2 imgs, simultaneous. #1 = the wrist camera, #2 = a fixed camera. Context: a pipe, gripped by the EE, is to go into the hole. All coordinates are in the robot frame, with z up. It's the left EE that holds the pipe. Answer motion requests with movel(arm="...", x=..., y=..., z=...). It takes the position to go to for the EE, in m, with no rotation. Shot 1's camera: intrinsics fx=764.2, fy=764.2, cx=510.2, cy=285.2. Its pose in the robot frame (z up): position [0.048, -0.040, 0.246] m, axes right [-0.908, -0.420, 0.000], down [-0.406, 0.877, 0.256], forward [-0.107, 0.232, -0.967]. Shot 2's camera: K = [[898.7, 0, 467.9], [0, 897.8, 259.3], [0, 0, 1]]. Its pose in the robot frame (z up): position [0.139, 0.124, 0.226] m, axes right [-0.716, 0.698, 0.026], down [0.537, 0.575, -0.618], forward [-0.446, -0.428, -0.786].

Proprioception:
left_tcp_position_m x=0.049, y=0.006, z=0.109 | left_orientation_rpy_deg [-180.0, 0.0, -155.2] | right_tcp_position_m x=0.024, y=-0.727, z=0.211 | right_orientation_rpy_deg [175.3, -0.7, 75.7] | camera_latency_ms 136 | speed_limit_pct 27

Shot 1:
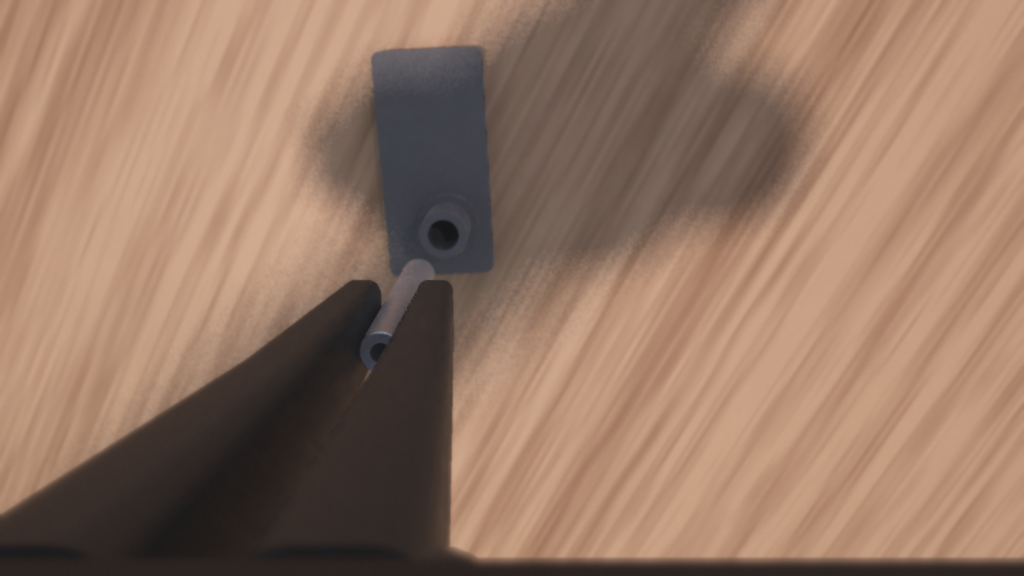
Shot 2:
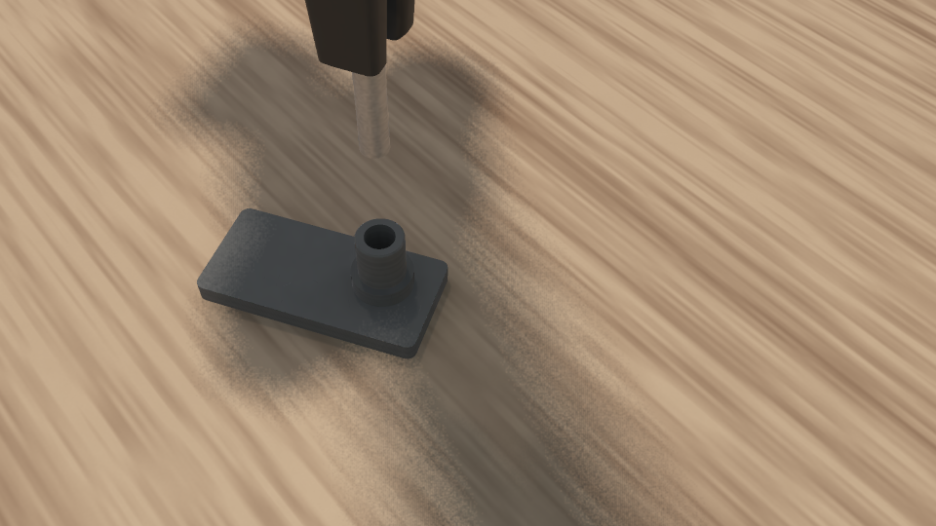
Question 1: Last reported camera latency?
136 ms
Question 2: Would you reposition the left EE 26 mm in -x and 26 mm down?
movel(arm="left", x=0.023, y=0.006, z=0.083)
